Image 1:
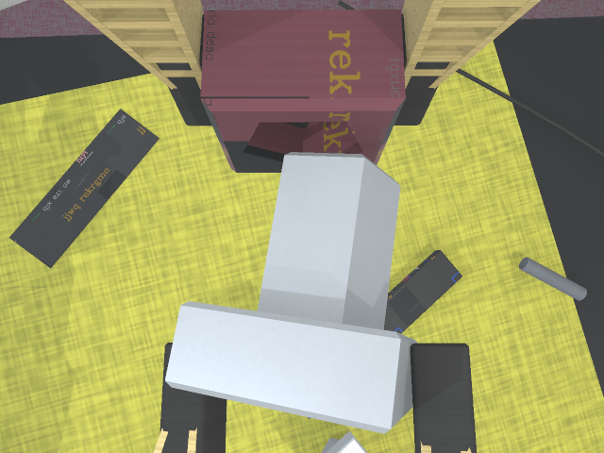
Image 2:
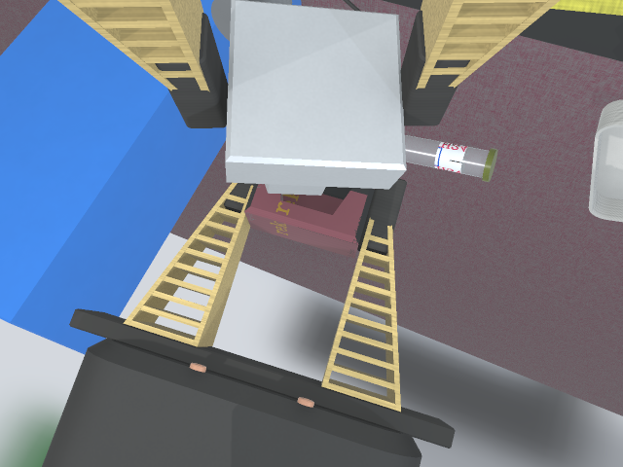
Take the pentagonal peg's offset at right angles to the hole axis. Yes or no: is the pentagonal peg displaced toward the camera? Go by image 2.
No
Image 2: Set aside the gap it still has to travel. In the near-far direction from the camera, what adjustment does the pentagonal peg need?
Move it nearer the camera.
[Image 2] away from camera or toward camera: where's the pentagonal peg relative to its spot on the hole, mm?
away from camera, 2.4 mm
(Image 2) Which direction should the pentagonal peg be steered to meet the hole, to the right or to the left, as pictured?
It should be steered to the right.
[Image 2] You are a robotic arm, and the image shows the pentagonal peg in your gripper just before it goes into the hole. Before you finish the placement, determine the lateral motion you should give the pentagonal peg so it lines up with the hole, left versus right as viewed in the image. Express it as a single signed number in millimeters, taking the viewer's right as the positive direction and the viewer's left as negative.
+7.1 mm
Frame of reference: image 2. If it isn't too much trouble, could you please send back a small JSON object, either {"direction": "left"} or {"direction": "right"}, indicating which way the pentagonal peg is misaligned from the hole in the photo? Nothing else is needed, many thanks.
{"direction": "left"}
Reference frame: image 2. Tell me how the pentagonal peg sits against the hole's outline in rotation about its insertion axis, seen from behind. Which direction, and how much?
Counterclockwise, 17 degrees
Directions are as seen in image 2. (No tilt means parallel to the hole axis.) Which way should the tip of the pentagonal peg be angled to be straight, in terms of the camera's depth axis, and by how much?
Toward the camera, 3°
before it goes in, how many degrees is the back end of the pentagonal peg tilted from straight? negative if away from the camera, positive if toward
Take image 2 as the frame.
+3°
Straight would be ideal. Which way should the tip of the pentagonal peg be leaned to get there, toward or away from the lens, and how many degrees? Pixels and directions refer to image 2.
Toward the lens, 3°
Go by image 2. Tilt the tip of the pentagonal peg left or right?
Right
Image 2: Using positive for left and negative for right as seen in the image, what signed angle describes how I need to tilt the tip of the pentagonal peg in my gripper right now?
-8°
